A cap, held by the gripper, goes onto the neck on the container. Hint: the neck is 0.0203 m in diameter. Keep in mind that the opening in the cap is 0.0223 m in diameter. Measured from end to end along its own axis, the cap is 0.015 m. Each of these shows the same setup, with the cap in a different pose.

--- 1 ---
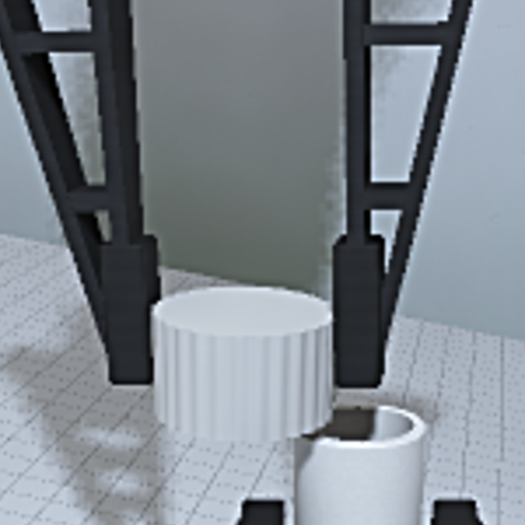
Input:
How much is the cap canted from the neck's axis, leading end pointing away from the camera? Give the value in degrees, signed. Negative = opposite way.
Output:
2
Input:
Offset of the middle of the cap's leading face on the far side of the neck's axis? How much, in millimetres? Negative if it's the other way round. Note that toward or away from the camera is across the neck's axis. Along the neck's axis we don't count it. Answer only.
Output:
-4
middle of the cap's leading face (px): [243, 410]
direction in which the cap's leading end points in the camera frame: [-0.03, 0.89, 0.45]

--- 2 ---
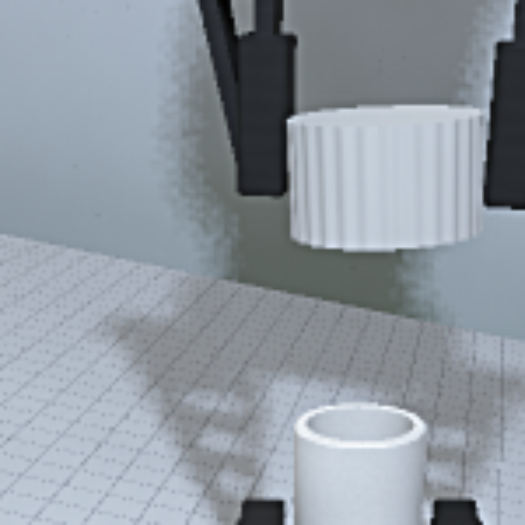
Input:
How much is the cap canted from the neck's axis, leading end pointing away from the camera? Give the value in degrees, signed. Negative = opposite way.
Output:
0
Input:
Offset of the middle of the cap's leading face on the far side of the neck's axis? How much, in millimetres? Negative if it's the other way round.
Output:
-6
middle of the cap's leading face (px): [386, 231]
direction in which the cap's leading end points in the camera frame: [0.05, 0.91, 0.41]

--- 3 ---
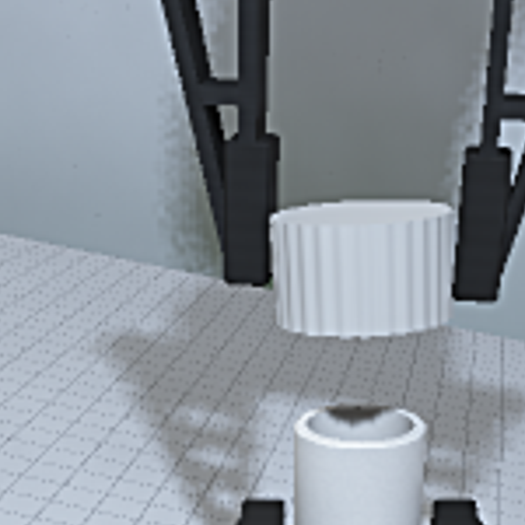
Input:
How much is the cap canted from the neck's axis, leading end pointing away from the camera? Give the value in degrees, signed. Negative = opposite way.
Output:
-2
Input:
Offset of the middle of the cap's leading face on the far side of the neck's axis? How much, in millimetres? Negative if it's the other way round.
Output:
2
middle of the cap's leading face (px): [363, 317]
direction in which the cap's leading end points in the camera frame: [0.05, 0.92, 0.38]

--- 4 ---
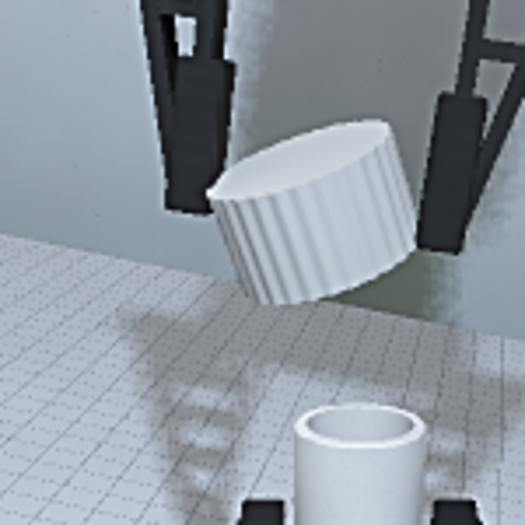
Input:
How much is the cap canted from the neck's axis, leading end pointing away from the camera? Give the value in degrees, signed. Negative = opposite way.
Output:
7
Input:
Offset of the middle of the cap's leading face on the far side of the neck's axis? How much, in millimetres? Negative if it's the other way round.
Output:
-3
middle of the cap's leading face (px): [331, 262]
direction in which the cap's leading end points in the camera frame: [0.32, 0.81, 0.50]

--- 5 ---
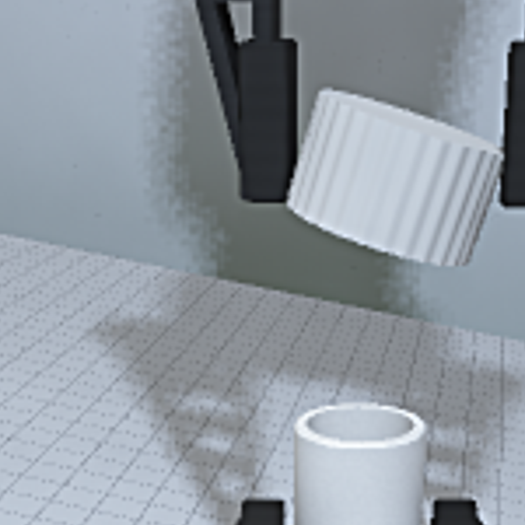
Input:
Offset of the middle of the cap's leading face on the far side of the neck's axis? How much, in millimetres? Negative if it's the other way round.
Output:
-6
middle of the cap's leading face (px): [377, 231]
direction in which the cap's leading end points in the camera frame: [-0.29, 0.87, 0.41]

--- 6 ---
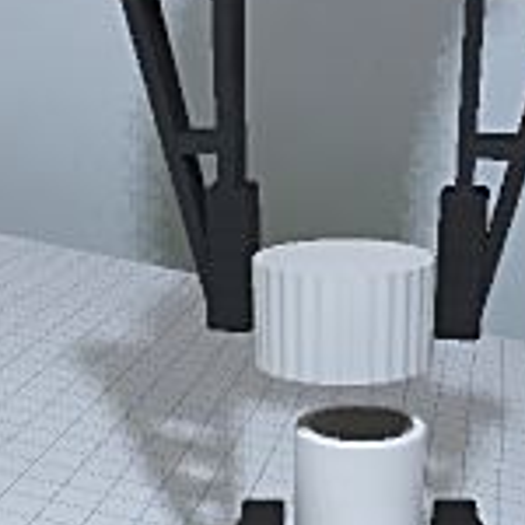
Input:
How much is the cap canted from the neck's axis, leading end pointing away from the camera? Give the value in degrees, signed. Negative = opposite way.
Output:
0
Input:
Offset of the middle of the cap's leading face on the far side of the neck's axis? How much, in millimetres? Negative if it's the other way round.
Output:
-1
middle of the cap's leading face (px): [343, 359]
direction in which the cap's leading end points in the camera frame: [0.01, 0.91, 0.41]

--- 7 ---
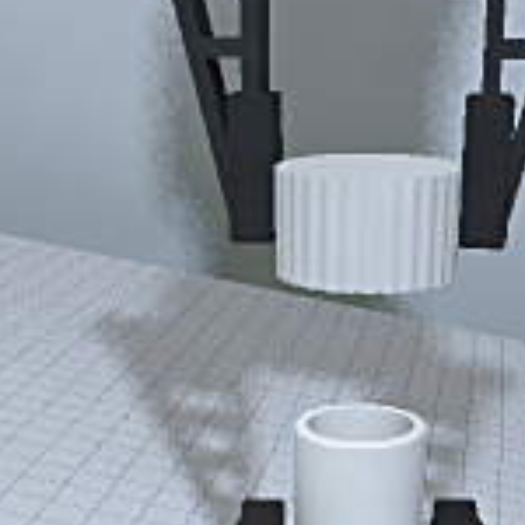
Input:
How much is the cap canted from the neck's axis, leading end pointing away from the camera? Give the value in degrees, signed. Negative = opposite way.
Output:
0
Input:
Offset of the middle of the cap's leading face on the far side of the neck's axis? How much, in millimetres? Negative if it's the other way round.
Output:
3
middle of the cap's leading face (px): [366, 272]
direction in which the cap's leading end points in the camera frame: [0.00, 0.91, 0.42]

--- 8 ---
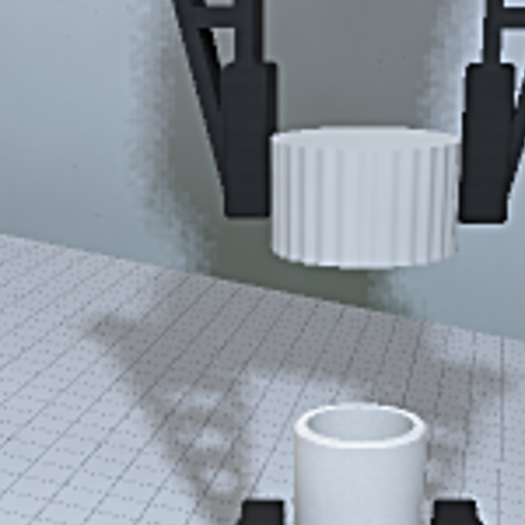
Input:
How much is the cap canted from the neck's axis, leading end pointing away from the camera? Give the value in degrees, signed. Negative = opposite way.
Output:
0
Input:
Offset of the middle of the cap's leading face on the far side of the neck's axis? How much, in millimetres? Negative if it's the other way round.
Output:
0
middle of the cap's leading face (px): [363, 248]
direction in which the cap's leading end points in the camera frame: [0.00, 0.91, 0.42]
